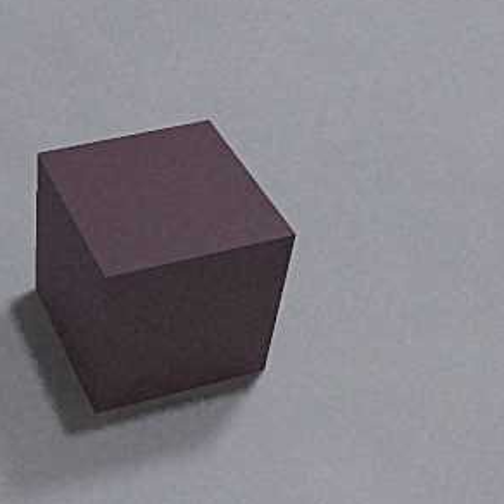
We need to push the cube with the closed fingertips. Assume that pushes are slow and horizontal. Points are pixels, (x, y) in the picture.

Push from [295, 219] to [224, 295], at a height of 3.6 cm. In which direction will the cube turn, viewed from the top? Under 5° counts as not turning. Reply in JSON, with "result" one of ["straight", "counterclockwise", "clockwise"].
{"result": "clockwise"}
